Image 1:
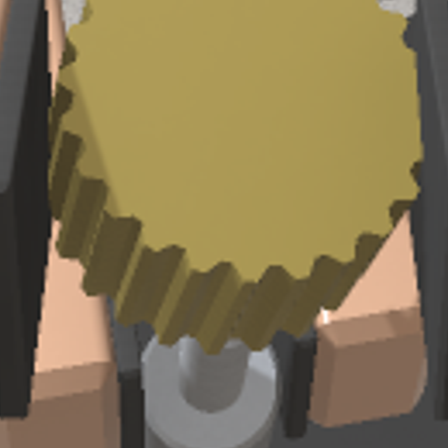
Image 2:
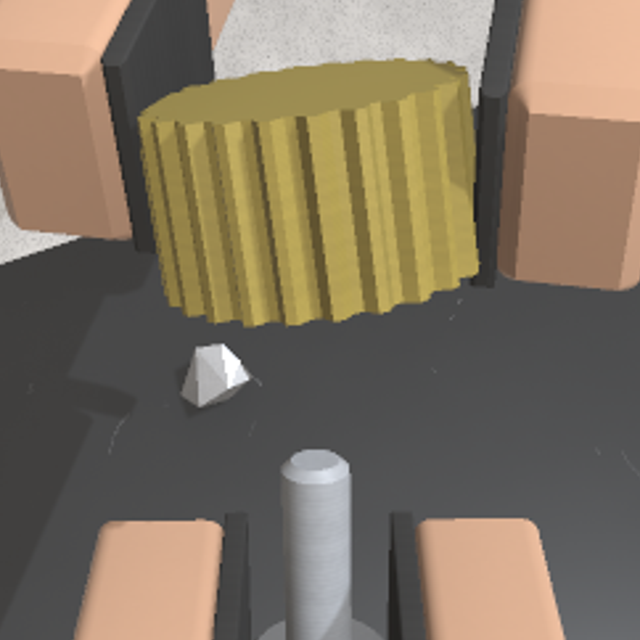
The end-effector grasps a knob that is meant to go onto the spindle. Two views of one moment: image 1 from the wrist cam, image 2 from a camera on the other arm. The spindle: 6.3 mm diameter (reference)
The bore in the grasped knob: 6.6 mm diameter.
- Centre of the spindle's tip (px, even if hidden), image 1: [222, 307]
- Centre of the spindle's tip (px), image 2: [315, 459]
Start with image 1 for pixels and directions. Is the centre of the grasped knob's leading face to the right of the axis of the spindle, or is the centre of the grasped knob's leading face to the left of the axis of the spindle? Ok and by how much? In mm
2.4 mm left
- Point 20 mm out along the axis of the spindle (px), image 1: [237, 218]
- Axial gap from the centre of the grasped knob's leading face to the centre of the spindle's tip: 19.5 mm
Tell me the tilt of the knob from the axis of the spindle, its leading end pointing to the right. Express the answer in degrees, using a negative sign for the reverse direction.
-6
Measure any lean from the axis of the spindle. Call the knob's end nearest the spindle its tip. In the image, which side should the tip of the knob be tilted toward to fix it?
Right
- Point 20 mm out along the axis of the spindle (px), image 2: [311, 253]
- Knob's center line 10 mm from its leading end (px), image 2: [310, 156]
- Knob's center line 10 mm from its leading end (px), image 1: [235, 123]
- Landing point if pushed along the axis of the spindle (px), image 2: [328, 478]
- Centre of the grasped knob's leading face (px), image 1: [213, 176]
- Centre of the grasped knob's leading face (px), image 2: [325, 271]
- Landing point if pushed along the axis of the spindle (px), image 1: [201, 266]
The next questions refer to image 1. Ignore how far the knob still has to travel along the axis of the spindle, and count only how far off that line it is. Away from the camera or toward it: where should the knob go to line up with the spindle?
Toward it
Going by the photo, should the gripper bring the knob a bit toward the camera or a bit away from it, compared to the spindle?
A bit toward the camera, 3.2 mm.
